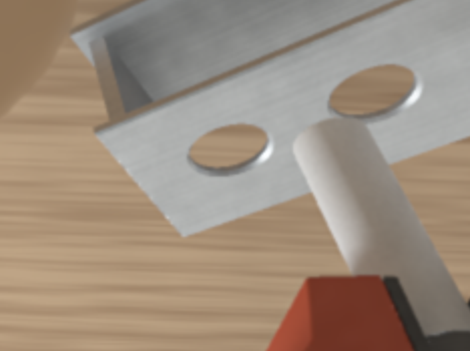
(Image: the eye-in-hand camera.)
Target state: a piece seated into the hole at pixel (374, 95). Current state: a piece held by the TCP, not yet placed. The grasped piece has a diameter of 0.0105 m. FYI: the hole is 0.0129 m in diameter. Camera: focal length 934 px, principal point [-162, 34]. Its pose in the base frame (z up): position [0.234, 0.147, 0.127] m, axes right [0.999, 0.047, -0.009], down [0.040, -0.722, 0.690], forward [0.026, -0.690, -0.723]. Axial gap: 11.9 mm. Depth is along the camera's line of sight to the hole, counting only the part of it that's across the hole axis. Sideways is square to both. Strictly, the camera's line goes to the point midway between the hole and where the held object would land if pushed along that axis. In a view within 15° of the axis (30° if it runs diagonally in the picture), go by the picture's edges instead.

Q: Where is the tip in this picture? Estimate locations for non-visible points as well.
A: [328, 138]
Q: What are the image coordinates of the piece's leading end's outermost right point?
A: [364, 124]
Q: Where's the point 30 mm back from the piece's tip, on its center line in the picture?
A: [426, 325]
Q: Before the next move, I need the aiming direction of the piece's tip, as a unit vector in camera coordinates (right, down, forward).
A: [-0.03, -0.70, 0.71]
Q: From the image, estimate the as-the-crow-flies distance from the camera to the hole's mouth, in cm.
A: 17.2 cm
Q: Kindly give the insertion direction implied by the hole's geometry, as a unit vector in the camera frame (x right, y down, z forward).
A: [0.01, -0.69, 0.72]
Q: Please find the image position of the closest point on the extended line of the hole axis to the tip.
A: [406, 153]
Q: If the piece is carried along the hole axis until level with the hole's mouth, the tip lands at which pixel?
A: [300, 79]
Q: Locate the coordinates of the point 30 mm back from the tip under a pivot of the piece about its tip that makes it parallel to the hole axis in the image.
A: [418, 323]
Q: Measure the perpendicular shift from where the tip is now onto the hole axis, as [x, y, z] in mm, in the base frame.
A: [13.0, -2.9, 0.0]
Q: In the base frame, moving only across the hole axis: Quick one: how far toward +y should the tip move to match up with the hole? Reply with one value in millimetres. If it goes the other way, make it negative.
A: -2.9
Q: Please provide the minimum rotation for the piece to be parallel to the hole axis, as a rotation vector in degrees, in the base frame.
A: [-1, -2, 0]
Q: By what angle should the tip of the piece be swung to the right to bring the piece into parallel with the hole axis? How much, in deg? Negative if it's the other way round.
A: 1
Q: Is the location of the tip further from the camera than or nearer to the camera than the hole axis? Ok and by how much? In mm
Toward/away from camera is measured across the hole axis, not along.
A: nearer, 10.4 mm
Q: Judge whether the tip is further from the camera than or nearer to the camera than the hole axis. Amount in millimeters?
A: nearer, 10.4 mm
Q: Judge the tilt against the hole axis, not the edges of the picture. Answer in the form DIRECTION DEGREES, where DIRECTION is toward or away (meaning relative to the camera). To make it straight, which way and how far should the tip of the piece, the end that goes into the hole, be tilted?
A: away 2
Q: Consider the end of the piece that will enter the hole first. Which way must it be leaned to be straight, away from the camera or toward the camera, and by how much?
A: Away from the camera, 2°
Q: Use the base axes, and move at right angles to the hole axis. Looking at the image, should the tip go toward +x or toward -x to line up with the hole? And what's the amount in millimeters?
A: +x, 13.0 mm
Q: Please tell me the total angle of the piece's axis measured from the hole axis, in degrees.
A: 2 deg
